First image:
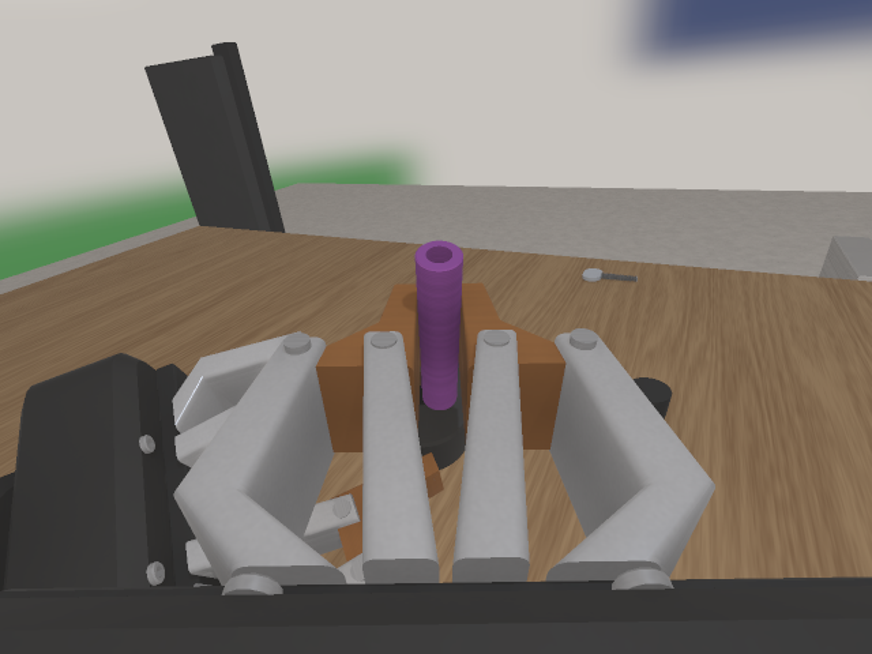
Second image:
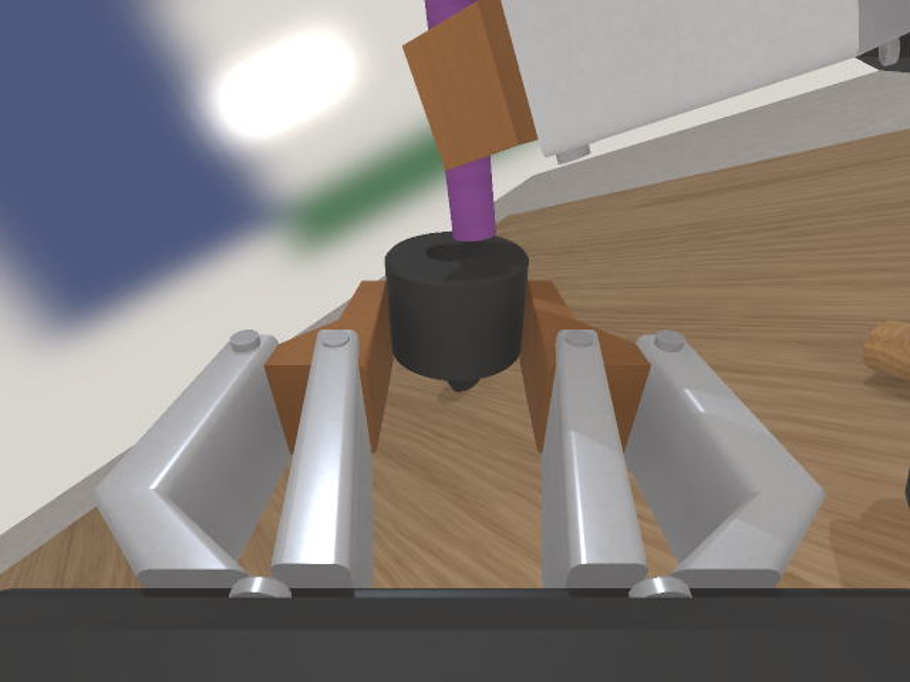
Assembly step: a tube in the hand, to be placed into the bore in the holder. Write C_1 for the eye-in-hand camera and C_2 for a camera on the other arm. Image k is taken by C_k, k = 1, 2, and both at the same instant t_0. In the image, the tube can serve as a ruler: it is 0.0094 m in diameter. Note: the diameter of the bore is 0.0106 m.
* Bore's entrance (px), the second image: [449, 252]
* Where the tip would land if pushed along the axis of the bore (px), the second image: [474, 246]
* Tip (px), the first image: [439, 395]
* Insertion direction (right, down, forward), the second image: [0.00, 0.85, 0.52]
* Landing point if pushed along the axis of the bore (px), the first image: [439, 400]
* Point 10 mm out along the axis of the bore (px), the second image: [449, 205]
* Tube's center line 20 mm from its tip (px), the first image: [439, 349]
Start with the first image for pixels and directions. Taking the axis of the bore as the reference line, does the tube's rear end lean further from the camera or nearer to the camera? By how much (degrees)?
7° further
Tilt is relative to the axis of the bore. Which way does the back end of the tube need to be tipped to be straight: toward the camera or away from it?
The back end needs to be tipped toward the camera.
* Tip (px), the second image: [474, 234]
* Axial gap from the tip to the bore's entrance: 2.7 mm
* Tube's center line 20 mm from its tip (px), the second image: [464, 136]
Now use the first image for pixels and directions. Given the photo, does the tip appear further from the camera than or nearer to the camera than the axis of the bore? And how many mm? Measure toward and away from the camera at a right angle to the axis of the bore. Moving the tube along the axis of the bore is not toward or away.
4.0 mm nearer
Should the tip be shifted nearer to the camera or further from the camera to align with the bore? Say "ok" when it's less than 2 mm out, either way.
Further
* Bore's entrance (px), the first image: [421, 388]
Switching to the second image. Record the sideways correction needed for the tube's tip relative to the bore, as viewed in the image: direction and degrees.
Left, 7°
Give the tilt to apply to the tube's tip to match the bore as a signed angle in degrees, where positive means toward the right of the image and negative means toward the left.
-7°
